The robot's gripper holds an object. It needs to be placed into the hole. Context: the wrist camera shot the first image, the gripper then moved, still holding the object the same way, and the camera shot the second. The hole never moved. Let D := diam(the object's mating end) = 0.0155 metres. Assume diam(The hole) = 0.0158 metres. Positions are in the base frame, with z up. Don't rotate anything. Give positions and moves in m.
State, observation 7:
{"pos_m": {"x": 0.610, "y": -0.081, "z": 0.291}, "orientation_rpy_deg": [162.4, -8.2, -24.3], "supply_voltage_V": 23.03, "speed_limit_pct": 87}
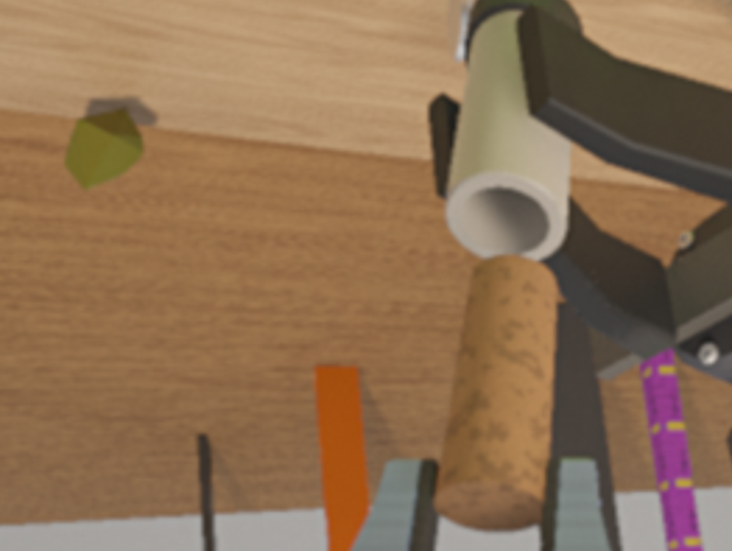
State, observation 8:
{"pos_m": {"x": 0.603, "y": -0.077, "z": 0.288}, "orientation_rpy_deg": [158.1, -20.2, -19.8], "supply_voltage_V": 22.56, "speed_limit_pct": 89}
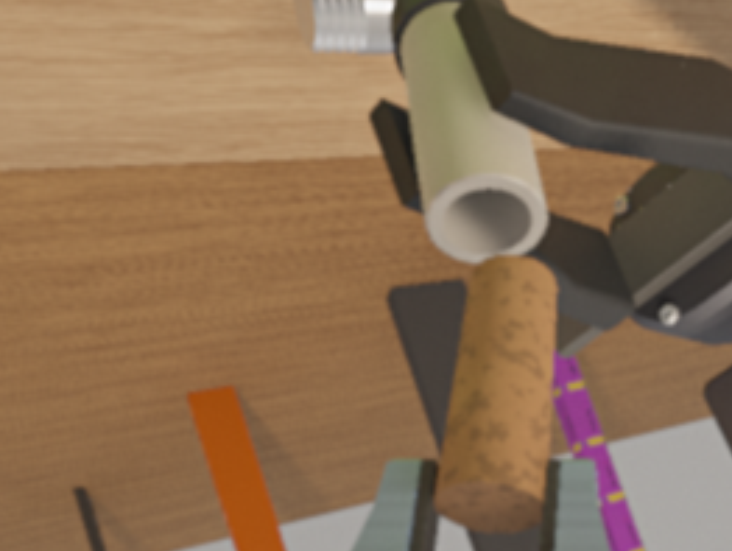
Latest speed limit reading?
89%
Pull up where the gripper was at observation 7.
{"x": 0.610, "y": -0.081, "z": 0.291}
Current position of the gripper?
{"x": 0.603, "y": -0.077, "z": 0.288}
